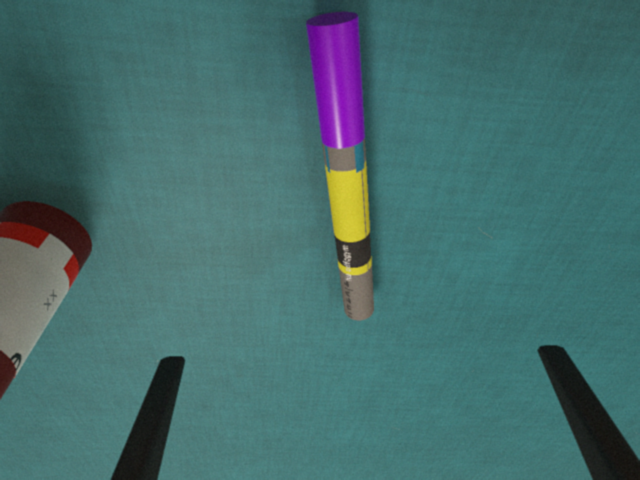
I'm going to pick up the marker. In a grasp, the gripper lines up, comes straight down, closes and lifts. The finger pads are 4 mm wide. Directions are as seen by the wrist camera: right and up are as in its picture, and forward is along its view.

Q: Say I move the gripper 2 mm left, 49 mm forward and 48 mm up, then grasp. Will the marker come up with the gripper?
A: Yes

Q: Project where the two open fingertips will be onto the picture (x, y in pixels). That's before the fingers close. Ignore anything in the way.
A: (218, 212) and (469, 204)

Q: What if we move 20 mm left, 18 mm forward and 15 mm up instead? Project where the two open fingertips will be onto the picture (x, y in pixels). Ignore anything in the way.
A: (144, 300) and (450, 291)

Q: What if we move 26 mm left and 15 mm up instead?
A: (100, 310) and (453, 300)

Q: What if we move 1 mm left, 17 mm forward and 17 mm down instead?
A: (198, 393) and (508, 384)

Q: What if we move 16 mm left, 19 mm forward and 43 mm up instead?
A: (156, 219) and (461, 209)
